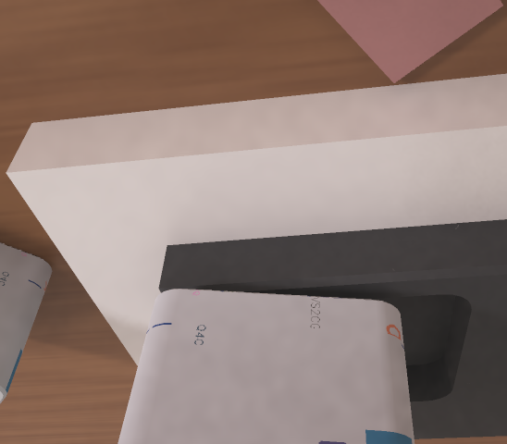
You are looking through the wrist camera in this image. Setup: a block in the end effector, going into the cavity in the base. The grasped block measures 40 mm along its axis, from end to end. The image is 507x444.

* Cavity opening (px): (352, 359)
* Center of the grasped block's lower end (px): (276, 355)
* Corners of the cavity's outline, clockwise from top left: (228, 307), (475, 292), (450, 400), (264, 408)
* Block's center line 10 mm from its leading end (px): (273, 394)
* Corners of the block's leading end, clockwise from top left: (155, 286), (401, 301), (367, 407), (183, 395)
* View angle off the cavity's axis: 62.2°
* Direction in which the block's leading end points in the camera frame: [0.06, -0.73, 0.68]
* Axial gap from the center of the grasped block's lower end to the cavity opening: 3.5 mm
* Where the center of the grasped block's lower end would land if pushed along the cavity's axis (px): (276, 342)
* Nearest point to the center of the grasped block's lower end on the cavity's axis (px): (353, 372)
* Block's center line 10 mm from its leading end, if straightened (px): (275, 395)
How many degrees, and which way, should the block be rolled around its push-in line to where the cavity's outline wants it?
8.4° counterclockwise.
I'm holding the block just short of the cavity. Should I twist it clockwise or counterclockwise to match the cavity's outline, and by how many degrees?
Counterclockwise, 8.4 degrees.
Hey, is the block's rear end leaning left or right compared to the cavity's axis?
Left
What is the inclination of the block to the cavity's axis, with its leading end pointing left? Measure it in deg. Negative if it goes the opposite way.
-2.6
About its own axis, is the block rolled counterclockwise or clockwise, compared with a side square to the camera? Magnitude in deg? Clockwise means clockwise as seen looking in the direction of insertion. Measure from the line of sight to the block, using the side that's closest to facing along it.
1.4° counterclockwise
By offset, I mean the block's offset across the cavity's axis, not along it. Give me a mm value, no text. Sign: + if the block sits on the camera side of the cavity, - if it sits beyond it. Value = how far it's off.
9.6
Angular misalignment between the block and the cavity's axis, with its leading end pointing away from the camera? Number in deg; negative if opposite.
0.9
